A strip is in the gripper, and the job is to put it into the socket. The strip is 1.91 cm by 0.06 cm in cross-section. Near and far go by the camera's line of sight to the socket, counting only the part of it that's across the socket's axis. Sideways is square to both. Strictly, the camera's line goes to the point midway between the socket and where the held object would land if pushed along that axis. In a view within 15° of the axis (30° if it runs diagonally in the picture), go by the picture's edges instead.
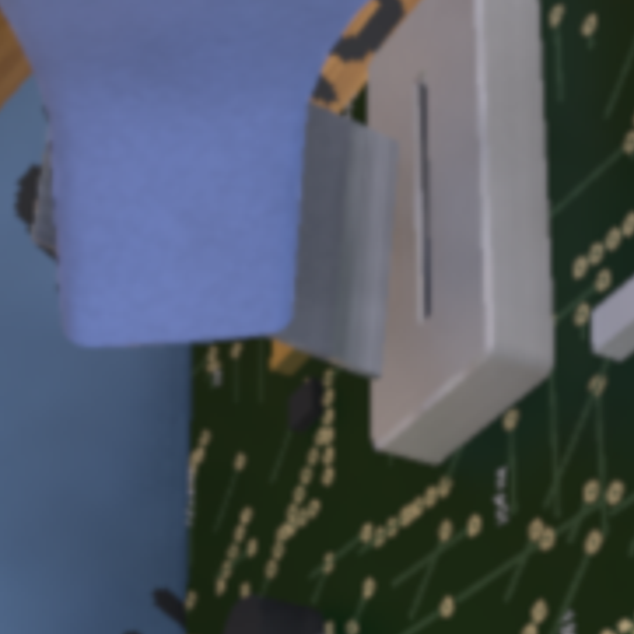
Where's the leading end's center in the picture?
[388, 258]
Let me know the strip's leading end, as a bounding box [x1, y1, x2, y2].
[377, 144, 399, 377]
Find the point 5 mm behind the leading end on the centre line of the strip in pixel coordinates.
[327, 232]
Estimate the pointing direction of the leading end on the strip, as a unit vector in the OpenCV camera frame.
[0.89, 0.25, 0.39]
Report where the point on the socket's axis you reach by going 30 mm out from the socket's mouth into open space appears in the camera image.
[21, 68]
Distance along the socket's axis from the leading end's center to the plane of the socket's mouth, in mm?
2.5 mm
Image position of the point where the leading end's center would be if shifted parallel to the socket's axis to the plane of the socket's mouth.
[419, 268]
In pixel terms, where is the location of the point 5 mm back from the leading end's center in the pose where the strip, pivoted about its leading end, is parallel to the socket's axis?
[324, 239]
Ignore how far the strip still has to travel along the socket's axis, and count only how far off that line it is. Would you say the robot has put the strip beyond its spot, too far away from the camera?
No
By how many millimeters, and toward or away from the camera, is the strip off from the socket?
3.3 mm toward the camera.
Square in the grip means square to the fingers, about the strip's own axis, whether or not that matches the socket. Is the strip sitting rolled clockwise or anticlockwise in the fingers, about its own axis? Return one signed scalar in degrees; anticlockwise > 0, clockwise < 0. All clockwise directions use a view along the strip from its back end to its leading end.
-15
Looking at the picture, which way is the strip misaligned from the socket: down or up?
Down
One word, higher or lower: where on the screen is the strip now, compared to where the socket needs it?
lower
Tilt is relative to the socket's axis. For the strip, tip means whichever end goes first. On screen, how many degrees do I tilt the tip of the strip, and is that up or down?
6°, up
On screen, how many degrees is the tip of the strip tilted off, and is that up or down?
6°, down
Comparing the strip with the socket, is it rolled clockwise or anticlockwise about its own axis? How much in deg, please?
1° clockwise
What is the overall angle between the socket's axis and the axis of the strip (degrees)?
6
